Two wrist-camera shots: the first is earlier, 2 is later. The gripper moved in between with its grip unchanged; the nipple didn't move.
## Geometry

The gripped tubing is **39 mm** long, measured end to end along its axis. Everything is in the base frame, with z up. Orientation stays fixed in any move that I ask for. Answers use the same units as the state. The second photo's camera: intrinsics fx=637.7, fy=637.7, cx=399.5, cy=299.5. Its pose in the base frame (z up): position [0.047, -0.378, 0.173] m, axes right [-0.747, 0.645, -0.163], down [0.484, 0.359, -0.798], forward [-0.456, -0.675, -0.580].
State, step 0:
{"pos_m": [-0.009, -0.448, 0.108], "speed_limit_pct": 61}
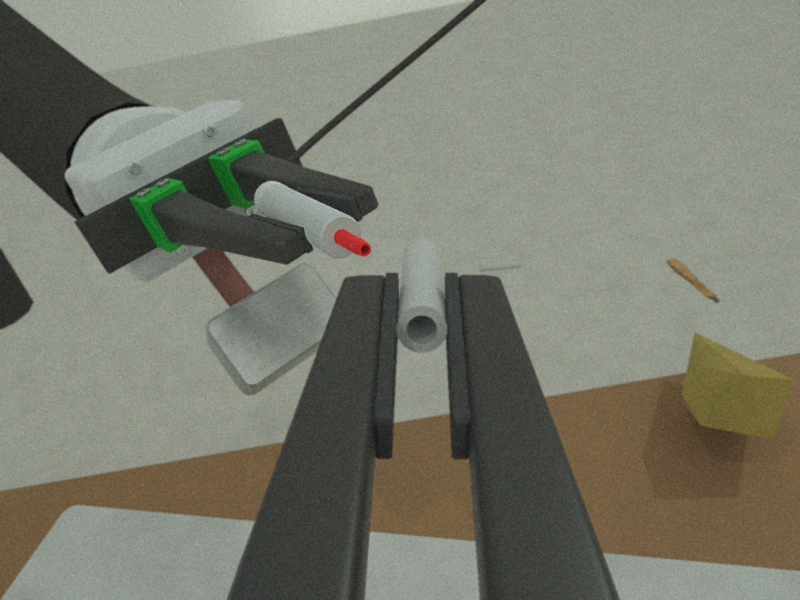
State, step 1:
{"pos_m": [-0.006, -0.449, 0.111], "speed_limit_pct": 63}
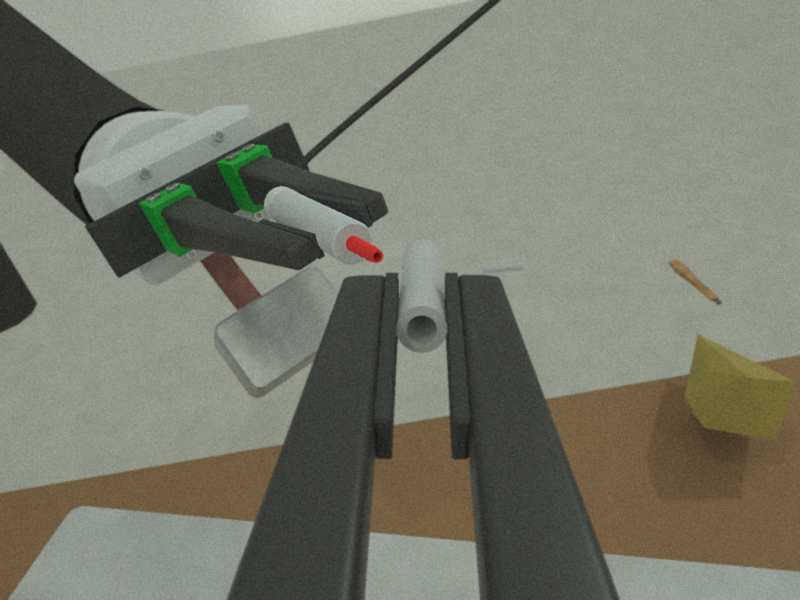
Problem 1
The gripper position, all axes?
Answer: [-0.006, -0.449, 0.111]
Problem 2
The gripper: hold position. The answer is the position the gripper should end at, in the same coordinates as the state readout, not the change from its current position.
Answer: [-0.006, -0.449, 0.111]
